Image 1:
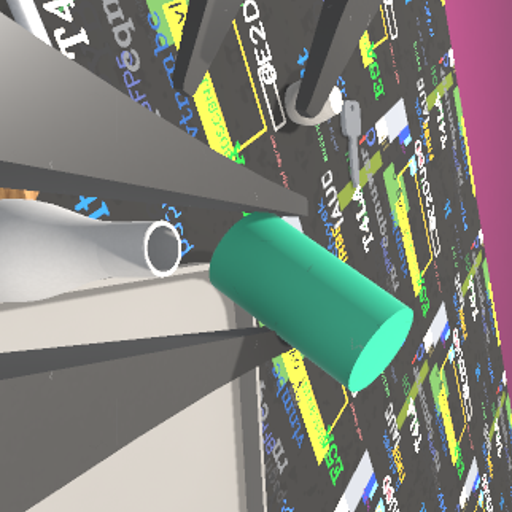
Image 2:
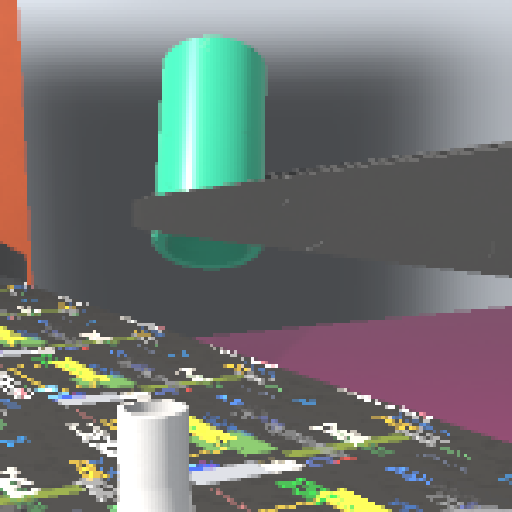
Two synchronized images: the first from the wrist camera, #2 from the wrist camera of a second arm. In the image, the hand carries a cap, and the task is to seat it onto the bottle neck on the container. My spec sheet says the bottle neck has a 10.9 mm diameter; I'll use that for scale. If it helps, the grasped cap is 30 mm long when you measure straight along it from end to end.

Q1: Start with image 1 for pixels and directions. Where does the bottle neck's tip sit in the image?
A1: [163, 248]
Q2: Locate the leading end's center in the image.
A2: [243, 249]
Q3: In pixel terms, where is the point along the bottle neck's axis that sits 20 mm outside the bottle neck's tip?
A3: [252, 247]
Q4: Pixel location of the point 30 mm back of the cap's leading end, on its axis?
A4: [380, 348]
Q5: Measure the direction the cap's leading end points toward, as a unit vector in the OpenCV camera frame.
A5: [-0.79, -0.53, 0.30]
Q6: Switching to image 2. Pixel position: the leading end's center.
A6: [207, 245]
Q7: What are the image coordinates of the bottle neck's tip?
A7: [152, 407]
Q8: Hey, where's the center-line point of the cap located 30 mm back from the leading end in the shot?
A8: [214, 71]
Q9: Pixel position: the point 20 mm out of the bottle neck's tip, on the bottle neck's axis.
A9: [148, 274]
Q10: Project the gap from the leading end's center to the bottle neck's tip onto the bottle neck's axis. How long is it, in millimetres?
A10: 24.1 mm
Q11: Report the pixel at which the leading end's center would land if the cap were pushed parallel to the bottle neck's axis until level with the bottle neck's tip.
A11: [210, 406]
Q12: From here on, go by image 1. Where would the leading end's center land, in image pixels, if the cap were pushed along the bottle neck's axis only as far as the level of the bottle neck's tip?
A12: [130, 250]
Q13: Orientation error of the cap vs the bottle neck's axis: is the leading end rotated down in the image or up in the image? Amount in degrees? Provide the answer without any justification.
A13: up, 32°
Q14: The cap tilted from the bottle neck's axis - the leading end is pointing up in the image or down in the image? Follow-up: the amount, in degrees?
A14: up, 32°
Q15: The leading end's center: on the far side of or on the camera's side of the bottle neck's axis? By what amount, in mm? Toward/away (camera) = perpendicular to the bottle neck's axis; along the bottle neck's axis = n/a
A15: camera's side, 8.7 mm
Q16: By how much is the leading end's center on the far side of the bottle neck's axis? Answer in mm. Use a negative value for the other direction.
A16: -8.7
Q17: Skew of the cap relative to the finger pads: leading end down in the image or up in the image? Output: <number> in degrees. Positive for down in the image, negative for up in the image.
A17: -32
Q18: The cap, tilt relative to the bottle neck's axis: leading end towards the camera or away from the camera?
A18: away
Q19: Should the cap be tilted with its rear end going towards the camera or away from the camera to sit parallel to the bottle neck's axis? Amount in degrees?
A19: away, 2°
